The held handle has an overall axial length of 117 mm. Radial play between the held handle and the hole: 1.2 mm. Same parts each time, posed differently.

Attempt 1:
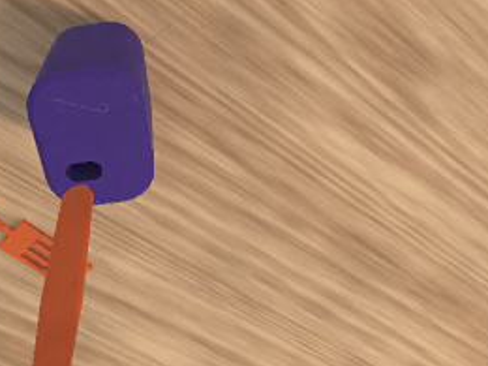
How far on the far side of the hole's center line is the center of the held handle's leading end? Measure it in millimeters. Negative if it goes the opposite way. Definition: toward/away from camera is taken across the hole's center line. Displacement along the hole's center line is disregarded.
-5.1

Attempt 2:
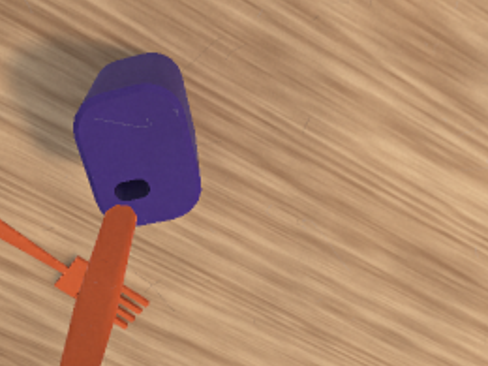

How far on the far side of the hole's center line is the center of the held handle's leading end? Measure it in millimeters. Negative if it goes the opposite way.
-3.4

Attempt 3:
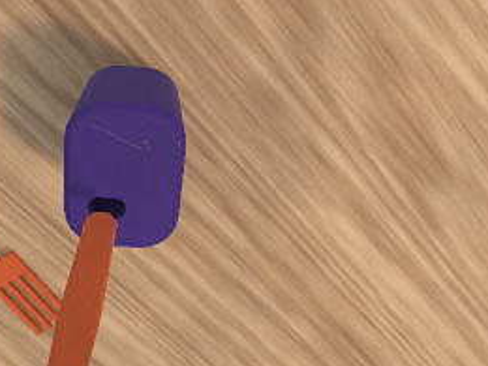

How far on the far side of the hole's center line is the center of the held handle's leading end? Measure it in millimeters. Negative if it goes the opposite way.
-1.3

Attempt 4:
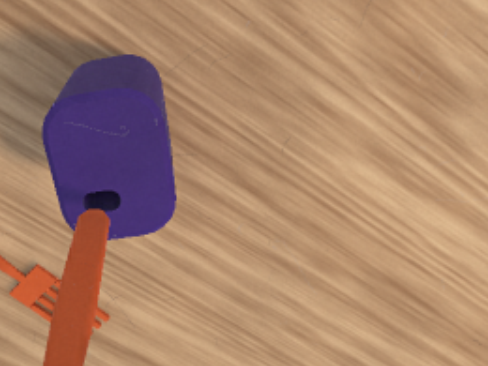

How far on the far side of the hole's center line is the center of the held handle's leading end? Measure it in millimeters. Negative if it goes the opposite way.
0.4

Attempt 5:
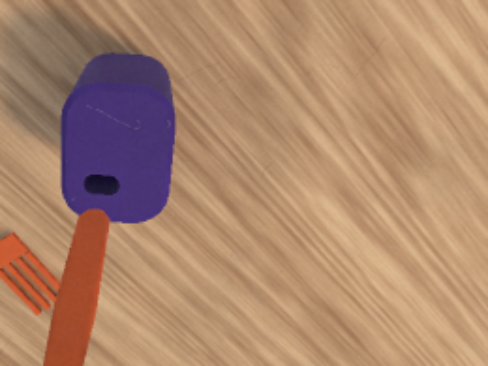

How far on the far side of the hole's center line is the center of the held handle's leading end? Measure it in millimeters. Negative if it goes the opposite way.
0.0

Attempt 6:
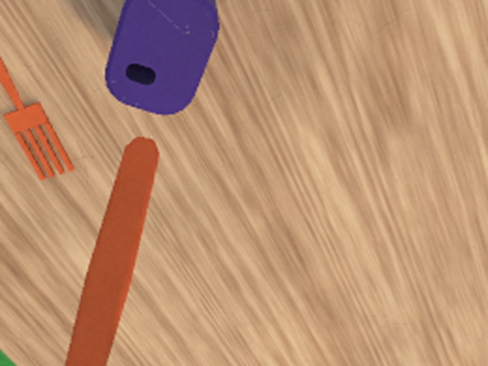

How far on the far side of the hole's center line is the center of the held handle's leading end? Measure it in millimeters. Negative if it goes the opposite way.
-7.4

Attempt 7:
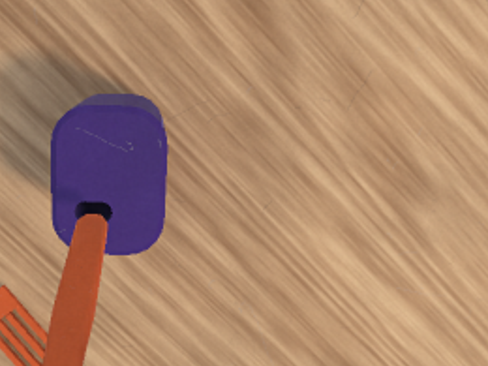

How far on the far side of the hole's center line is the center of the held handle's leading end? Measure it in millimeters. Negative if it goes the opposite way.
-1.6

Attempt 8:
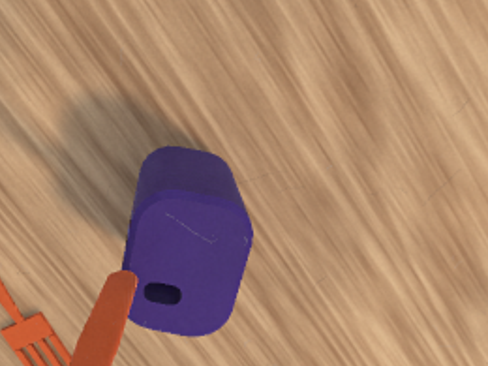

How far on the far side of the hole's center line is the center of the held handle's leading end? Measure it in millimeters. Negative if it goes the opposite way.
-5.0
